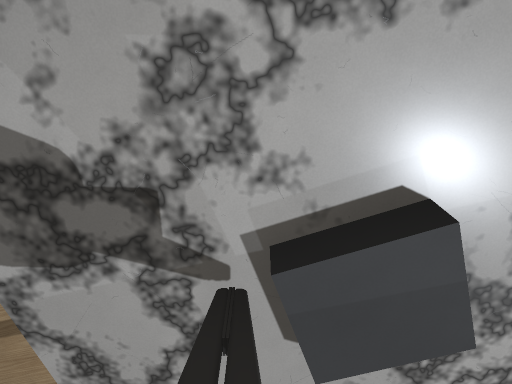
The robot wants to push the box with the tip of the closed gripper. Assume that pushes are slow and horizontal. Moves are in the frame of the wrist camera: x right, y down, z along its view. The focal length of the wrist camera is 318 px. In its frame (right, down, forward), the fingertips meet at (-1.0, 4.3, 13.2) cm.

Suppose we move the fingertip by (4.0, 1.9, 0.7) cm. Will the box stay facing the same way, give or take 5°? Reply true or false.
false
